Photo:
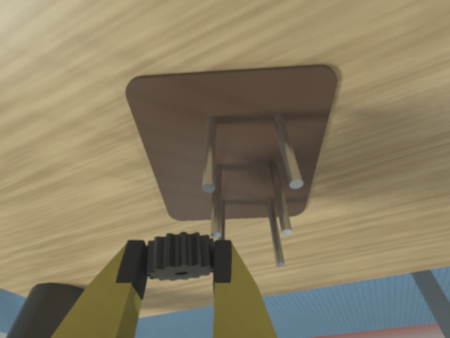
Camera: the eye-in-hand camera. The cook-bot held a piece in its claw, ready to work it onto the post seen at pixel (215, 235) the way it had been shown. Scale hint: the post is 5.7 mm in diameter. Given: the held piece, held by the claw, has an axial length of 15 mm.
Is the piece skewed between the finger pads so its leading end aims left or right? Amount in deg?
6° left
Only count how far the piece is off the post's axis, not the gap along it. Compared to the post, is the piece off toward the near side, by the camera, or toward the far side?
Toward the far side, 3 mm.
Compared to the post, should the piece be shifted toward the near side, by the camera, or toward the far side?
Toward the near side, 3 mm.
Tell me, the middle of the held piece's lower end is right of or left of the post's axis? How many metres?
0.018 m left
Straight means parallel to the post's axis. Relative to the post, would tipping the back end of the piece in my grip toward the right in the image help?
No
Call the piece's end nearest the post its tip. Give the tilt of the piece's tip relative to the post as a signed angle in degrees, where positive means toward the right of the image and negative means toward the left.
-7°
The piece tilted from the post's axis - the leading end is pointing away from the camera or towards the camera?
Towards
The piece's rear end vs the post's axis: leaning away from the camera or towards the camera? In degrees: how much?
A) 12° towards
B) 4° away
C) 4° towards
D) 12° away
D
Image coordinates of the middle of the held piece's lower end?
(181, 243)
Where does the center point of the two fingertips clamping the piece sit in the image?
(181, 249)
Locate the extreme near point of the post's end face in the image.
(216, 232)
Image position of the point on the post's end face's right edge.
(221, 235)
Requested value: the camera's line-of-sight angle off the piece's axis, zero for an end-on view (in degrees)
72
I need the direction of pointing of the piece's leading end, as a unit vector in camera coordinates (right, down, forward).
[-0.11, -0.83, 0.54]
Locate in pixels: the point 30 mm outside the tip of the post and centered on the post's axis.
(214, 294)
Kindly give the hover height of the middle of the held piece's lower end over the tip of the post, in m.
0.004
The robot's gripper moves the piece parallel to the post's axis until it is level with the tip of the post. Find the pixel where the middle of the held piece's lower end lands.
(182, 235)
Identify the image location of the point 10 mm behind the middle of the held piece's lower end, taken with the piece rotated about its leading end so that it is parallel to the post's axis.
(178, 261)
